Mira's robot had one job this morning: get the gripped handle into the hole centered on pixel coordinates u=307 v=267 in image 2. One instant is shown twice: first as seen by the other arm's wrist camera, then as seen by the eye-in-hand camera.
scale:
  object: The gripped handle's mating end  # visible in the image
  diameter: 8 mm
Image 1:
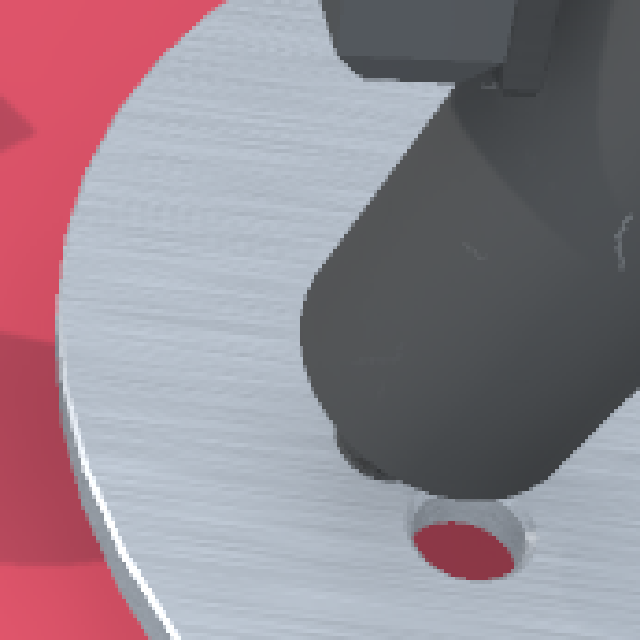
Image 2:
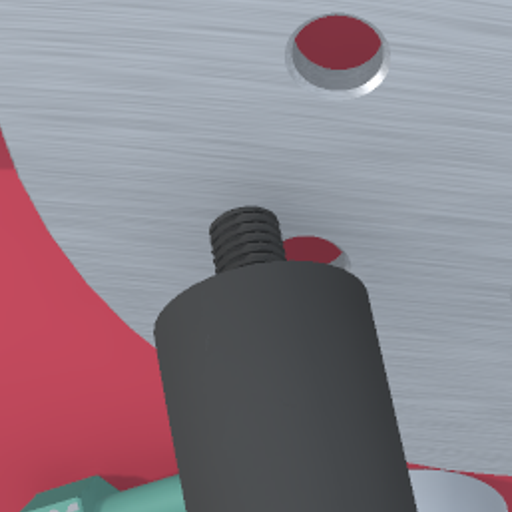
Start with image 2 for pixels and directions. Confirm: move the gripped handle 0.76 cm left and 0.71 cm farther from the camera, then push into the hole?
No. That move goes the wrong way. Tilt the gripped handle's tail end 14 degrees left and 12 degrees closer to the camera, pivoting on its tip. Move the gripped handle 0.76 cm right and 0.71 cm farther from the camera. Then guide it straight in.
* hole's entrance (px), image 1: (471, 529)
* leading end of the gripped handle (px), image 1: (377, 439)
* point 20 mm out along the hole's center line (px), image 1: (533, 341)
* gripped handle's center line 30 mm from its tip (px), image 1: (568, 217)
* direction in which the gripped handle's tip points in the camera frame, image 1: [-0.26, 0.37, 0.89]
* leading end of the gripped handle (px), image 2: (243, 225)
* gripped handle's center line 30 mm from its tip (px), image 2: (295, 480)
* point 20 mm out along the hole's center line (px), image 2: (299, 406)
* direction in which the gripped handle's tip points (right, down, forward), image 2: [-0.21, -0.86, 0.46]
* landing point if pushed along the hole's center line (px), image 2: (244, 217)
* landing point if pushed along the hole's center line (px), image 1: (375, 450)
